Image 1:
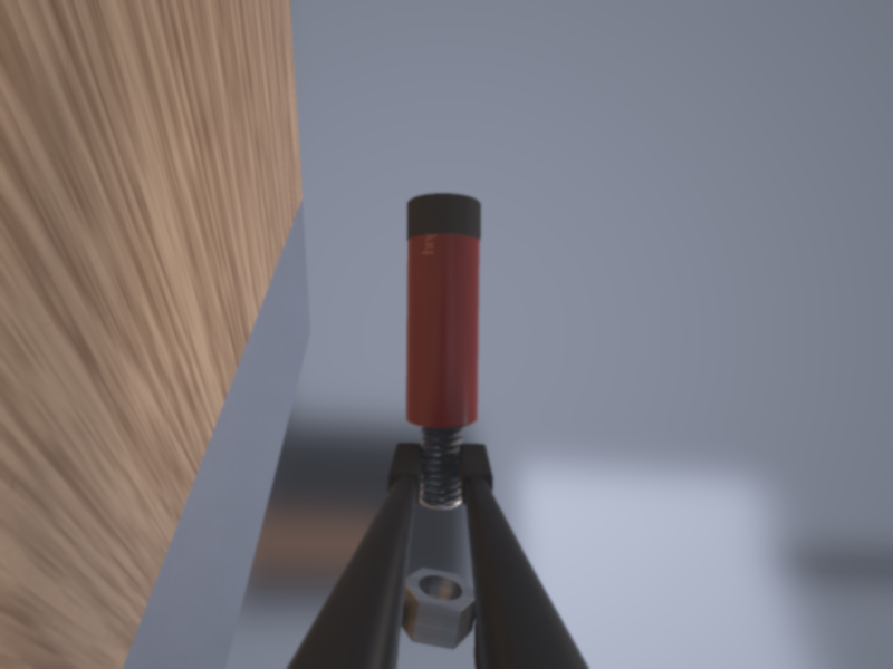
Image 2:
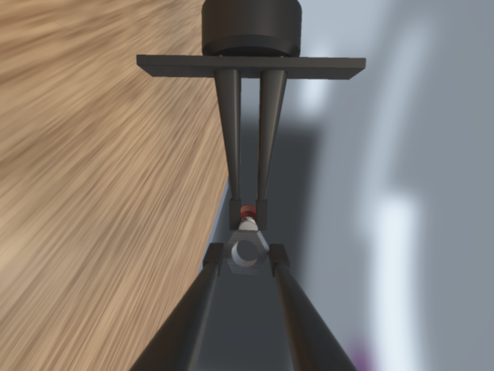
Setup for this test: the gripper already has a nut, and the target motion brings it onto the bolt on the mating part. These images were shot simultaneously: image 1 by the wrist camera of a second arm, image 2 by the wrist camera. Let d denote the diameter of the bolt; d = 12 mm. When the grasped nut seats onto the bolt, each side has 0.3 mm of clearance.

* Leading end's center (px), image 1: [440, 587]
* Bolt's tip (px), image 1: [440, 501]
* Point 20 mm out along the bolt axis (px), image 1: [440, 574]
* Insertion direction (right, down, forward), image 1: [0.01, -1.00, -0.02]
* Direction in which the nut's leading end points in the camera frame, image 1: [0.19, -0.98, 0.02]
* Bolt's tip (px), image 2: [248, 230]
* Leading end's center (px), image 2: [248, 248]
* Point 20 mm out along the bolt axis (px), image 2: [248, 237]
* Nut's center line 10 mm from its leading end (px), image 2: [244, 253]
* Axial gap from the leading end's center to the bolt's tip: 26.0 mm
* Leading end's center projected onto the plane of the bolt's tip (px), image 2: [248, 238]
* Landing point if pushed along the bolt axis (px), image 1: [441, 495]
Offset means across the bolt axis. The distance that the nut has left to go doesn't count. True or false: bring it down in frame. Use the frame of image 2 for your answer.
False
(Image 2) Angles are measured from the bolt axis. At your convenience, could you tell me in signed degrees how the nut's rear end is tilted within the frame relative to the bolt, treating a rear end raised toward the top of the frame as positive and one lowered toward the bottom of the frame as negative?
+2°
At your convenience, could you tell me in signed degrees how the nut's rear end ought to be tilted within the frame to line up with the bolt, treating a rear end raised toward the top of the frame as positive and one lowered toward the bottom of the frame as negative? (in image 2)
-2°
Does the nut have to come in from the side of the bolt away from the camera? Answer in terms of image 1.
Yes
